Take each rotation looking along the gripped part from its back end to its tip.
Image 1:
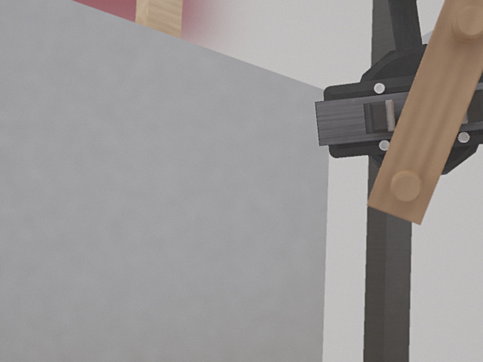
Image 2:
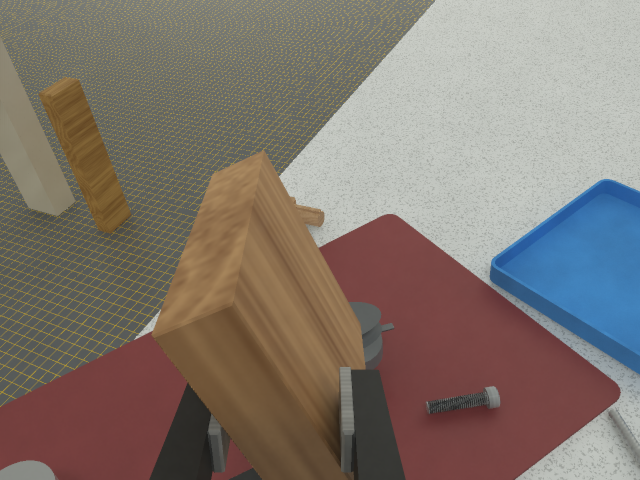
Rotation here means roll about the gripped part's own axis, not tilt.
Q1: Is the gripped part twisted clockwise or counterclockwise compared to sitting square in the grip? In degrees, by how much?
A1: 26° counterclockwise
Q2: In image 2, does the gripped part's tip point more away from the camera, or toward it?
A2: Away
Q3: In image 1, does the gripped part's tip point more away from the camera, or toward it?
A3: Toward
